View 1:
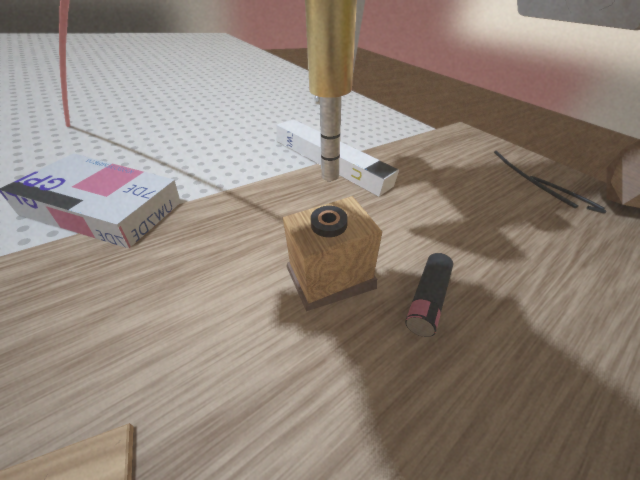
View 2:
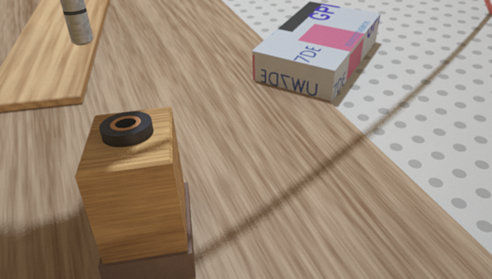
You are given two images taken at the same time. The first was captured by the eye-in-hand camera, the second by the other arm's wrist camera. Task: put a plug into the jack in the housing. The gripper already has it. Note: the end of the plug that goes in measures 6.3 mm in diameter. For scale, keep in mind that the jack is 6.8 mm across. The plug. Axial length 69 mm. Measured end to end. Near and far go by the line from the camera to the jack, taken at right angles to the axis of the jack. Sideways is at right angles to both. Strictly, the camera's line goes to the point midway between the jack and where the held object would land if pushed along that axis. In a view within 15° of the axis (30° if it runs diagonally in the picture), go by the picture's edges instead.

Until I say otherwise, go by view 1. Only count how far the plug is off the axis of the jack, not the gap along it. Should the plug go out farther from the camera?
Yes
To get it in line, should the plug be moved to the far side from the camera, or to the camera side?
To the far side from the camera, 7.8 mm.
